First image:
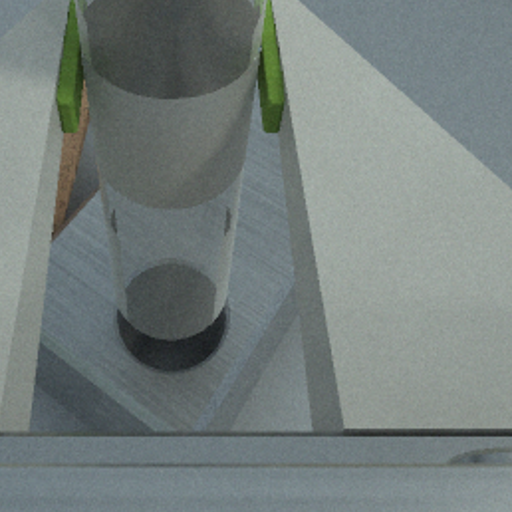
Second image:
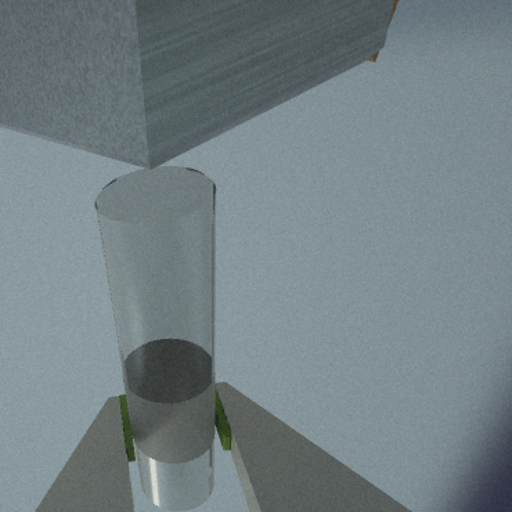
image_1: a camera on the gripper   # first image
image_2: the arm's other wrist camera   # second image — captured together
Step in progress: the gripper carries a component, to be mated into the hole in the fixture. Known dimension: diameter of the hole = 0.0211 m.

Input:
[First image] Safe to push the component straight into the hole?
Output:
Yes. It's lined up and straight, so slide it straight in.
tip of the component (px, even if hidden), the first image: [170, 284]
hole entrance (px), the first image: [171, 312]
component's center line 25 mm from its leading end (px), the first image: [170, 212]
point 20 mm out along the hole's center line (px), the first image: [171, 264]
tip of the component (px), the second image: [153, 188]
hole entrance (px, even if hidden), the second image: [146, 113]
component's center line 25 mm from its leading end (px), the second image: [162, 305]
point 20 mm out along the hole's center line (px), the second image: [155, 228]
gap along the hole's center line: 12 mm
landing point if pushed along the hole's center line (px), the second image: [147, 113]
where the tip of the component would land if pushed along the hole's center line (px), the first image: [170, 313]
